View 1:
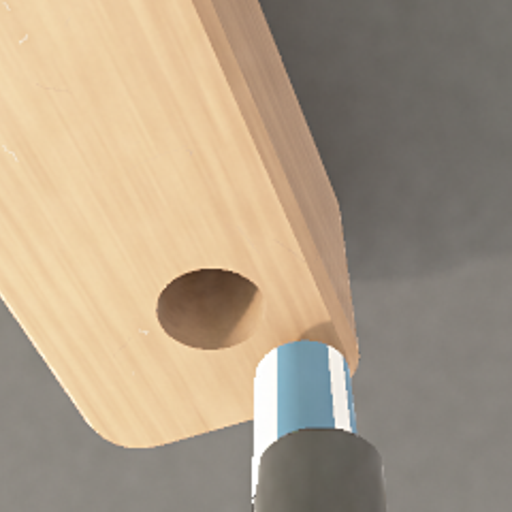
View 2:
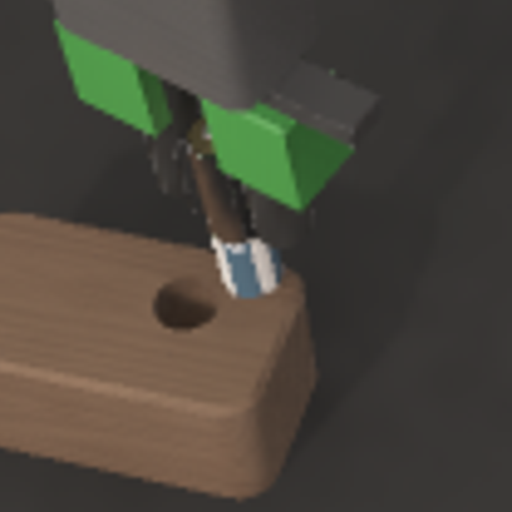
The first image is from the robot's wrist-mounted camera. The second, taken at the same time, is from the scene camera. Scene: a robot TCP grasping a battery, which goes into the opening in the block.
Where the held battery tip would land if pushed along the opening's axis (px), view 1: (301, 356)
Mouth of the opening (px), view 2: (186, 303)
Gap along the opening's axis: 3 mm
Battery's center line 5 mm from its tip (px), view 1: (304, 403)
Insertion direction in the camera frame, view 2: [0.02, 0.68, 0.73]
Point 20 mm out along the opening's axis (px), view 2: (174, 251)
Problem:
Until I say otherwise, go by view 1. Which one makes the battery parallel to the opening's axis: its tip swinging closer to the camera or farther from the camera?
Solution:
Closer
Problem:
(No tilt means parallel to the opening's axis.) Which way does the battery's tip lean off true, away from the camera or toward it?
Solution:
Away
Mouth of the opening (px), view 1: (211, 310)
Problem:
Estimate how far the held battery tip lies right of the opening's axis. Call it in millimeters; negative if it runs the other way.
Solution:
14
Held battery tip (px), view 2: (253, 275)
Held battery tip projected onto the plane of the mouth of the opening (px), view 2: (255, 284)
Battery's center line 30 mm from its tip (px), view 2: (231, 192)
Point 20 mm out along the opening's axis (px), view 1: (200, 437)
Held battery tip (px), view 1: (302, 375)
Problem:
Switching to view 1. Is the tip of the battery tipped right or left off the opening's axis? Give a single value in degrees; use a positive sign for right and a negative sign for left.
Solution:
0
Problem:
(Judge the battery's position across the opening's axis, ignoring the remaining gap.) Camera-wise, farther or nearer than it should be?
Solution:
Farther
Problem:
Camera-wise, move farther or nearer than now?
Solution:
Nearer
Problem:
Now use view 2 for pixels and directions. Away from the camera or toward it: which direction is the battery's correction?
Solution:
Toward the camera.
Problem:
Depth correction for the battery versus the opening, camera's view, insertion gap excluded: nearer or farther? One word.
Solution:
nearer
